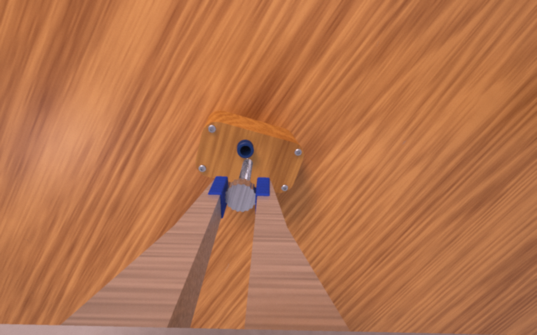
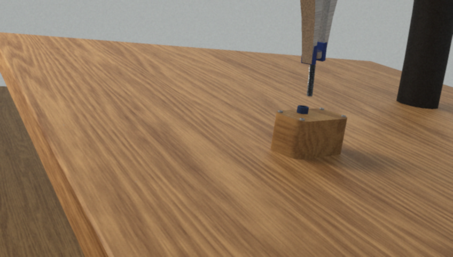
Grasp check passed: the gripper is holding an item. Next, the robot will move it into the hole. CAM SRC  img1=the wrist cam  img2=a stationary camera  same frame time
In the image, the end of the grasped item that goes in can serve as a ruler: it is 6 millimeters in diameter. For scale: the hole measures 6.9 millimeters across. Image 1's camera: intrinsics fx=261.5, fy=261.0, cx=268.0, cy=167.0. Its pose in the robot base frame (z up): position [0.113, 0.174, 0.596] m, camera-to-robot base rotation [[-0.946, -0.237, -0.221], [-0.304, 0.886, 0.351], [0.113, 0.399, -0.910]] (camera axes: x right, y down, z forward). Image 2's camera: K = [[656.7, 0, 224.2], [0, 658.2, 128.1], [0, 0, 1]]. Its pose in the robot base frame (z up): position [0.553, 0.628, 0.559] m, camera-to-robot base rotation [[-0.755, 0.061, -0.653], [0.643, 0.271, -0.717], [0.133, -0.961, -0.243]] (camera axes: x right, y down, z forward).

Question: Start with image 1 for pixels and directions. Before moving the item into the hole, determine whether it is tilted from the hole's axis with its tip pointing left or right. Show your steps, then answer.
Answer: Tip at [247, 163]
30 mm back along its center line: [243, 185]
If it were straight, that would be at [250, 186]
The difference has a component of 7.0 px left
At about 2.02 px/mm, that's 7.0 / 2.02 = 3.5 mm
Its tail end leans asin(3.5 / 30) = 7° that way, so its tip points right
So: Right

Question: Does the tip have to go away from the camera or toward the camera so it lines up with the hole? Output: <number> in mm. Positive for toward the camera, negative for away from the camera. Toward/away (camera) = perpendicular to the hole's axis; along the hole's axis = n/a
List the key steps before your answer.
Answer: Image 1: tip at [247, 163], hole at [245, 150]
Image 2: tip at [309, 95], hole at [303, 106]
Let g be the gap along the axis, d the offset away from image 1's camera, and s the offset to the right in image 1
s ≈ 0.7 mm
In image 1 it looks 7.5 mm out along the axis: 0.34 g + 0.94 d - 0.01 s = 7.5
In image 2 it looks 10.8 mm out along the axis: 0.98 g - 0.07 d + 0.18 s = 10.8
Solving: g = 11.2 mm, d = 3.9 mm
So: +3.9

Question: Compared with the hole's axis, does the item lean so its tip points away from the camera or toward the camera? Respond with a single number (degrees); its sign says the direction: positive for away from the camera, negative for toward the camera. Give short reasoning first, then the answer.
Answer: Tip at [247, 163]
30 mm back along its center line: [243, 185]
If it were straight, that would be at [250, 186]
The difference has a component of 1.4 px toward the camera
At about 1.79 px/mm, that's 1.4 / 1.79 = 0.8 mm
Its tail end leans asin(0.8 / 30) = 2° that way, so its tip points away from the camera
So: +2
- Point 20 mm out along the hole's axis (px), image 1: [246, 162]
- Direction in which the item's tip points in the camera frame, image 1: [0.00, -0.38, 0.92]
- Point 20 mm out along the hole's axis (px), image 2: [306, 85]
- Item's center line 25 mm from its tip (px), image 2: [312, 69]
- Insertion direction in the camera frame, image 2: [-0.13, 0.96, 0.24]
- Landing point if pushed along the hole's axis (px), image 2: [307, 107]
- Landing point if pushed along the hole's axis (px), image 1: [247, 156]
